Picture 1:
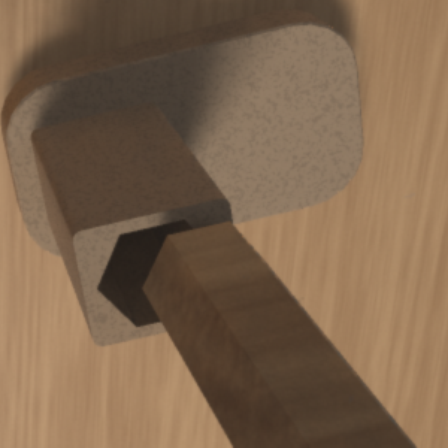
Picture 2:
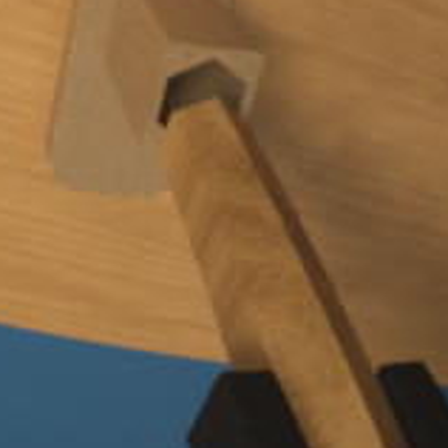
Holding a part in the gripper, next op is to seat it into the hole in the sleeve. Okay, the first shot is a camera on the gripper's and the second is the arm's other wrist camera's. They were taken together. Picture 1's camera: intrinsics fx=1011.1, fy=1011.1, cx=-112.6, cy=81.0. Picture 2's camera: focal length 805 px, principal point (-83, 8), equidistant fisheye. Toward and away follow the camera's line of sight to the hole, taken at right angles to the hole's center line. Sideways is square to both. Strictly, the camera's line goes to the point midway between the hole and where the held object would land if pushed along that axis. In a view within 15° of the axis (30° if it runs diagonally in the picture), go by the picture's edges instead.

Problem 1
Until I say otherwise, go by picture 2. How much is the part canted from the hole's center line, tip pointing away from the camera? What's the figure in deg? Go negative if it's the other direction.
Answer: -1
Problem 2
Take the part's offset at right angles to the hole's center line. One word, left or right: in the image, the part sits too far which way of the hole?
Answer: left
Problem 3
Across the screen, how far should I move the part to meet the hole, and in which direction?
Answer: 3.5 mm to the right
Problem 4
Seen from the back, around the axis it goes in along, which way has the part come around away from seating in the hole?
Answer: Clockwise
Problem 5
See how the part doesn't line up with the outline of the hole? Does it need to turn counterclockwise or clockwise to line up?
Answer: counterclockwise
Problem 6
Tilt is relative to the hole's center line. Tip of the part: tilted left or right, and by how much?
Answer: Right by 2°
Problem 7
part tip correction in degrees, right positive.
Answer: -2
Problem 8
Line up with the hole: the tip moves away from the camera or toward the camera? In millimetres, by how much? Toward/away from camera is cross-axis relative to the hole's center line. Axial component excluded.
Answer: Toward, 5.2 mm
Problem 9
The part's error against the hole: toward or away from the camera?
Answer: Away
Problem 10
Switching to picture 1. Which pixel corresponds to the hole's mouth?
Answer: (160, 274)
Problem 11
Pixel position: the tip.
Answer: (201, 270)
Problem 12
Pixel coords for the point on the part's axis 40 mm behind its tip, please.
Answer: (316, 438)
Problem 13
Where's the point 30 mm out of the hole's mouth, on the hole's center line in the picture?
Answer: (221, 389)
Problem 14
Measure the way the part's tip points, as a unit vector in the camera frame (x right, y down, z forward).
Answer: [-0.08, -0.36, 0.93]
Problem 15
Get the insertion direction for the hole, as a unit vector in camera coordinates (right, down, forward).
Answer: [-0.04, -0.36, 0.93]
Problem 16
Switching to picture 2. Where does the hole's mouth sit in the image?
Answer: (202, 103)
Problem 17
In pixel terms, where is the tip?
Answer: (201, 134)
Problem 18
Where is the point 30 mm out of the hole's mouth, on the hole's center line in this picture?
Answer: (248, 182)
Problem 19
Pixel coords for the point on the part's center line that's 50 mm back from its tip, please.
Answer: (272, 298)
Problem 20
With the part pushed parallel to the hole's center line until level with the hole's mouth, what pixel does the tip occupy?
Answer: (198, 128)
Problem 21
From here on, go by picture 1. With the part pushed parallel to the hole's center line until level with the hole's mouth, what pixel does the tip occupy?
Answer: (196, 262)
